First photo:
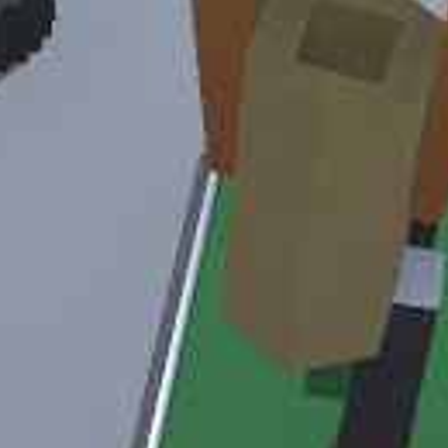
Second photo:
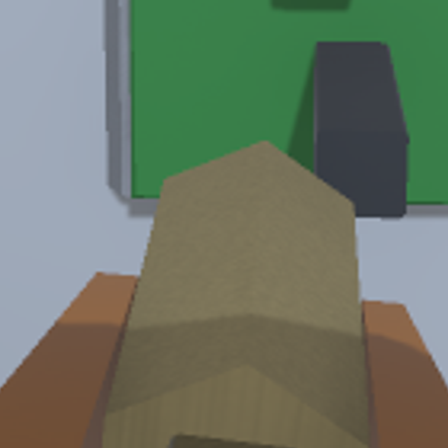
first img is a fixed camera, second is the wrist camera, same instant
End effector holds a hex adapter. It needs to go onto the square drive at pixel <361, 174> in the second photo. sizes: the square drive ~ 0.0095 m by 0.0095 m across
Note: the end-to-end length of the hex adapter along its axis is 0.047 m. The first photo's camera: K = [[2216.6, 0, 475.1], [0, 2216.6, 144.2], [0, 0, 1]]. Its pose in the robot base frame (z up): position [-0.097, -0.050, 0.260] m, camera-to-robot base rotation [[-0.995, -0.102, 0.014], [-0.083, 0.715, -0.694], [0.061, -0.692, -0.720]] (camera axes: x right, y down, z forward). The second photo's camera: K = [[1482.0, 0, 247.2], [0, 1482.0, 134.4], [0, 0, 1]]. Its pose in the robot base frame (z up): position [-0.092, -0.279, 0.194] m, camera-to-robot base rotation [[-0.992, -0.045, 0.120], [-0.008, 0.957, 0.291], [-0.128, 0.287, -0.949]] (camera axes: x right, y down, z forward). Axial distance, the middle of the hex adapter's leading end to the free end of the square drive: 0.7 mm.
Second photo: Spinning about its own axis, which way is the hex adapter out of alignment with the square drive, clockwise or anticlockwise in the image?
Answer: It's out clockwise.
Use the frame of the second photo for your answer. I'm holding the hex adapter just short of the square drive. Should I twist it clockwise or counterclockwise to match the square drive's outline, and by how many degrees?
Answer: Counterclockwise, 7 degrees.
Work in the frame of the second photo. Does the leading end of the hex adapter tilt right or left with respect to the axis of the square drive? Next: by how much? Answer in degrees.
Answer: 0 degrees
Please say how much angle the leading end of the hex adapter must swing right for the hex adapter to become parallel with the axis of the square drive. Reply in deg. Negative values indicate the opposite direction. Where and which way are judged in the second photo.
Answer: 0
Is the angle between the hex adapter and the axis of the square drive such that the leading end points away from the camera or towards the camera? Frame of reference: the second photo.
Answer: Towards
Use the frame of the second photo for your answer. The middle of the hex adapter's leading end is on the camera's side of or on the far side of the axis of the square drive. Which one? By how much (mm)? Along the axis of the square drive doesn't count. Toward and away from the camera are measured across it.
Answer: 7.0 mm to the far side
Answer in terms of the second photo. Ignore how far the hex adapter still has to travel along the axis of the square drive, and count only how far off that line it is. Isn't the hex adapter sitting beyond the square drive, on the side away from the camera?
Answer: Yes
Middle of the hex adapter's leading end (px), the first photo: [309, 300]
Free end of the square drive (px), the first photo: [405, 274]
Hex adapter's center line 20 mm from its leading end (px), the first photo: [325, 199]
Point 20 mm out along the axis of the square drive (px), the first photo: [426, 167]
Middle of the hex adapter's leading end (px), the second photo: [252, 240]
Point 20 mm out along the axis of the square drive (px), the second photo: [368, 244]
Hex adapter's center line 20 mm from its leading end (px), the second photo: [244, 328]
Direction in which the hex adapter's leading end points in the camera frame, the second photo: [0.04, -0.34, 0.94]
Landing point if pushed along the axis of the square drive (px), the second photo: [252, 237]
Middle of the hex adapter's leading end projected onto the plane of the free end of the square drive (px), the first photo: [309, 304]
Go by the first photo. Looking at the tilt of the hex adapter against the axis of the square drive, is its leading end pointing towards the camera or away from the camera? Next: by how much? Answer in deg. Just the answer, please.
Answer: 3 degrees away
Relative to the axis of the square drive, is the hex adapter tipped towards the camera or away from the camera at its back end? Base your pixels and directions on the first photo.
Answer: Towards
